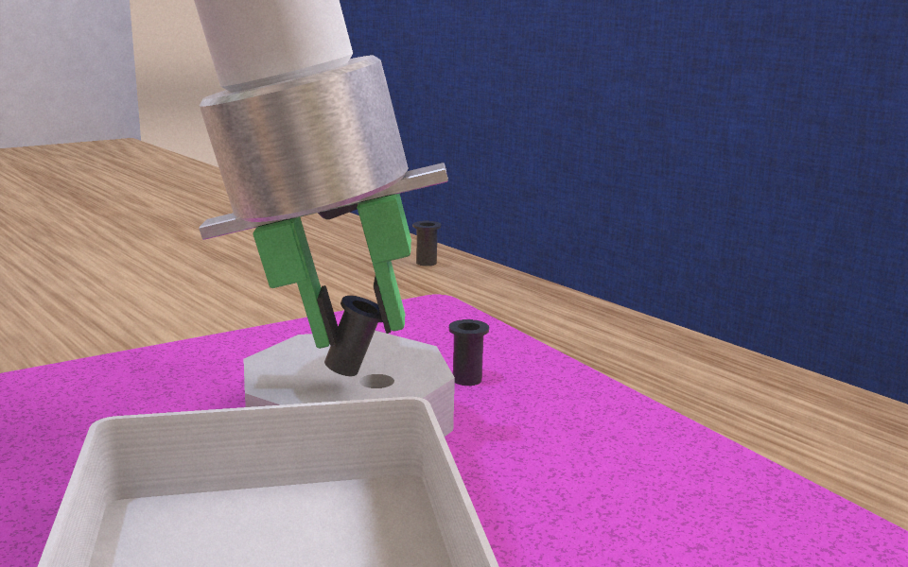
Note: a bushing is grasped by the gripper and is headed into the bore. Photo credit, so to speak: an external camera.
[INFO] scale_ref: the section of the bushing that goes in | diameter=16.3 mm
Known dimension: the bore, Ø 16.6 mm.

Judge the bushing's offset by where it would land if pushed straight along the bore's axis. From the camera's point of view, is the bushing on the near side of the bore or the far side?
The near side.

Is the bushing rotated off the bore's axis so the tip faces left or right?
Left
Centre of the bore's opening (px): (376, 381)
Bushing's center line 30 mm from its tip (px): (363, 309)
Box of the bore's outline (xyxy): [359, 374, 394, 388]
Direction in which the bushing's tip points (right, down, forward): [-0.38, 0.88, 0.28]

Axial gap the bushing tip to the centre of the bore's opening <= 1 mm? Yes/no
No
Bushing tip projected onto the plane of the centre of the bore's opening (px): (341, 387)
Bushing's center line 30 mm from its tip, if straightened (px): (340, 305)
